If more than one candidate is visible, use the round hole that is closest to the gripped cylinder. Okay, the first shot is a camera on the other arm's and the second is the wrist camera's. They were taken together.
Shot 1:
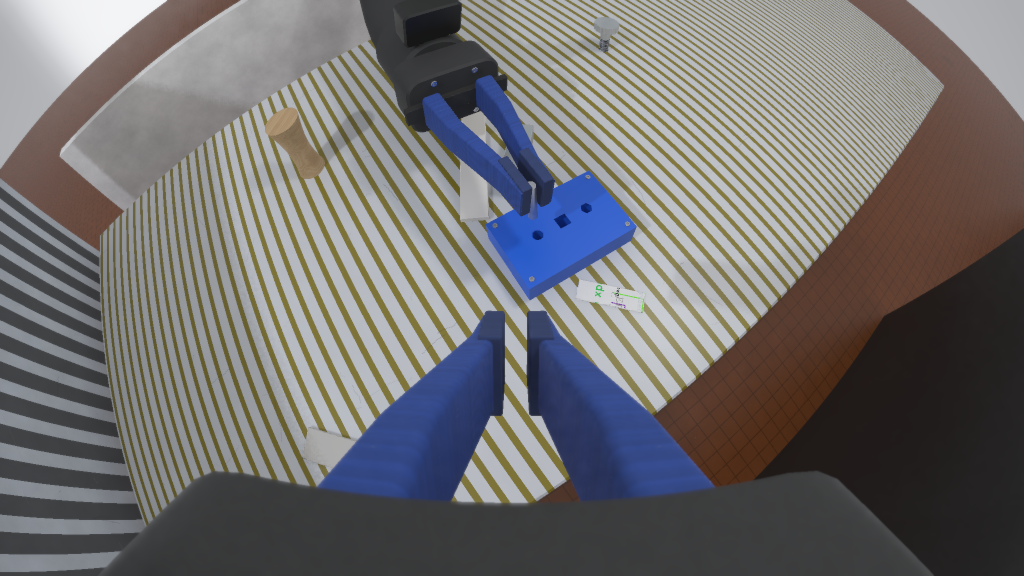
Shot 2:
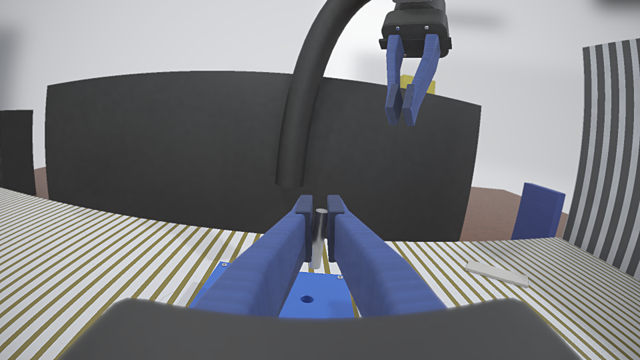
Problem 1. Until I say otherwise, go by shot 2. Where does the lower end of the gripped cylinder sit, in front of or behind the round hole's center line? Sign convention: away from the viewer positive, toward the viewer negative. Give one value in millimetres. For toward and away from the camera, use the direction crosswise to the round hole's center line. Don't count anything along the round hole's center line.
-2
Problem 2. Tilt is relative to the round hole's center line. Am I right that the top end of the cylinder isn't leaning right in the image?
No
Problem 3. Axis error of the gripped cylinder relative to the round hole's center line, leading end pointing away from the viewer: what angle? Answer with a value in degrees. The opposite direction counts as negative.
1
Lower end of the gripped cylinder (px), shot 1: (533, 215)
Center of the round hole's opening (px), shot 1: (537, 234)
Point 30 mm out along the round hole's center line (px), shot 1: (537, 213)
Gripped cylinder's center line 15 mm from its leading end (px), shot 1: (532, 203)
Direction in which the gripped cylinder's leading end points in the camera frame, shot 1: [0.08, 0.38, 0.92]
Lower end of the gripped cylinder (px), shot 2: (314, 266)
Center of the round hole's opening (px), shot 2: (307, 298)
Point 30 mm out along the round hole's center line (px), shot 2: (310, 259)
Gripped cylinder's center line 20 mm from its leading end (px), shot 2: (318, 236)
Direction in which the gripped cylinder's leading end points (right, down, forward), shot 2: [-0.13, 0.97, 0.21]
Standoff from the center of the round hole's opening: 27 mm
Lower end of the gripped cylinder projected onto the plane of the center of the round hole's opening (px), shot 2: (310, 301)
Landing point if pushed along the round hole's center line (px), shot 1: (533, 234)
